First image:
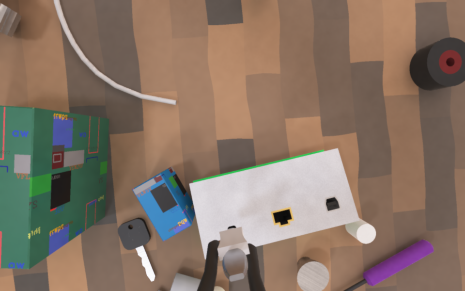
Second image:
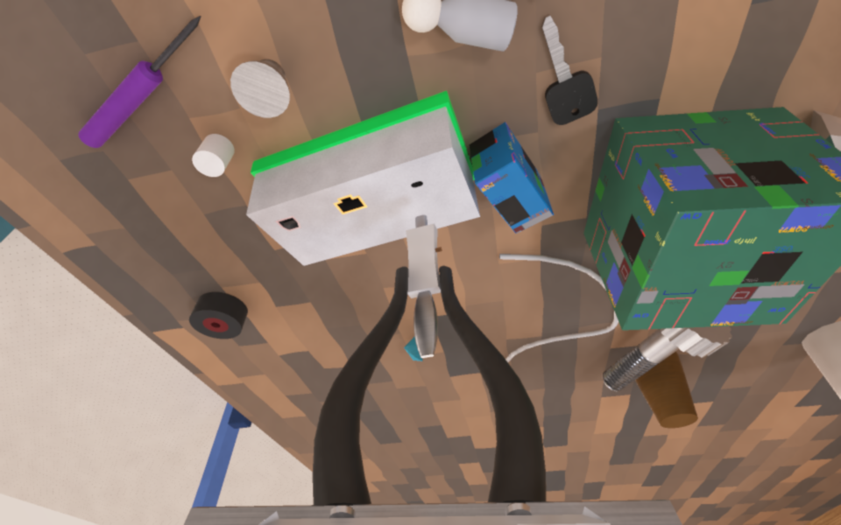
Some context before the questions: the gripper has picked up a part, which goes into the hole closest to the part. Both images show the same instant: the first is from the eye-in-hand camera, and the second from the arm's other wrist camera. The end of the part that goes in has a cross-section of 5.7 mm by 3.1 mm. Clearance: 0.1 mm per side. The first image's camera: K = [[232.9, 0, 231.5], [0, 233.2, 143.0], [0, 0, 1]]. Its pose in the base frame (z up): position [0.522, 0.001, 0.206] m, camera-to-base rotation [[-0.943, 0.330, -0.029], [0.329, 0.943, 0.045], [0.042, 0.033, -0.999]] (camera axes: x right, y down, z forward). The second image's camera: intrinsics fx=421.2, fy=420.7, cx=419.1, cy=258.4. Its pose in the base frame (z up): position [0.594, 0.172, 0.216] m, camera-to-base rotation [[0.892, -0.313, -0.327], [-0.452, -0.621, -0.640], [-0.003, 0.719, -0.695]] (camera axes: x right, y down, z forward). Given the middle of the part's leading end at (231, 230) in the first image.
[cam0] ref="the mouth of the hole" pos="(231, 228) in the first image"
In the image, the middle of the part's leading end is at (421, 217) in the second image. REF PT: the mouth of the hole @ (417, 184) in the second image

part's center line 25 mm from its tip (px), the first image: (232, 241)
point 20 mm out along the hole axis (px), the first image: (231, 235)
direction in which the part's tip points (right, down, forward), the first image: [-0.03, 0.15, 0.99]
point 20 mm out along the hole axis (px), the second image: (419, 216)
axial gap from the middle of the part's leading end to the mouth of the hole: 19 mm
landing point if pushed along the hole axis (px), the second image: (418, 188)
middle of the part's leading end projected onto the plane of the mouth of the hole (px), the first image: (231, 224)

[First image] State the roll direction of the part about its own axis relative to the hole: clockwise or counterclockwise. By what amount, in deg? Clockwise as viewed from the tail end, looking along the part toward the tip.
Hard to tell from this view: somewhere between 22.0 deg clockwise and 5.0 deg counterclockwise. I'd look again from closer, or from another side.

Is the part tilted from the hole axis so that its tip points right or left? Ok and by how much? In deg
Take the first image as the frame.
1.7 deg left

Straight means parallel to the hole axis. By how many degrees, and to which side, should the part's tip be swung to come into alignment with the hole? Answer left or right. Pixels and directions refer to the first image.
1.7 degrees, right

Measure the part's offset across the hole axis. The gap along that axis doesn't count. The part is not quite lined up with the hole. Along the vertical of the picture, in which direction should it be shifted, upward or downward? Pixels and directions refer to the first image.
Downward

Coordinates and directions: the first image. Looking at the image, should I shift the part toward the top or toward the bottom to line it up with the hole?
Shift it toward the bottom of the image.

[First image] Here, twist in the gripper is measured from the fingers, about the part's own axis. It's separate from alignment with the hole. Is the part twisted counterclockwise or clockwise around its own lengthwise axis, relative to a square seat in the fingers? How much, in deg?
Hard to tell from this view: probably between 10.0 deg counterclockwise and 38.0 deg counterclockwise. I'd look again from closer, or from another side.

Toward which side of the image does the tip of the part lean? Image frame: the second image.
Right

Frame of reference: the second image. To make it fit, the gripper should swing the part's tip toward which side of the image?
Left
